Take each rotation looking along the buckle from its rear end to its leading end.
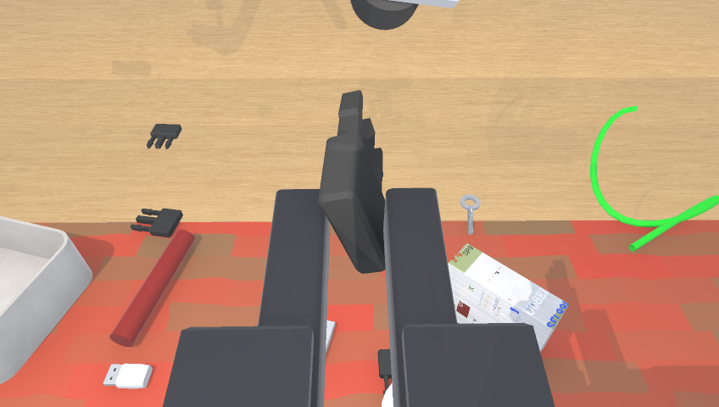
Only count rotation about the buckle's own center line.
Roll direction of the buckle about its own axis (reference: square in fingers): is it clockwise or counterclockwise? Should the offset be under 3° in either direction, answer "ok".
counterclockwise

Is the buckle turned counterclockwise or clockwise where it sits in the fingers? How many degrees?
counterclockwise, 16.6°

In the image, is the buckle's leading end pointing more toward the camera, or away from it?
away
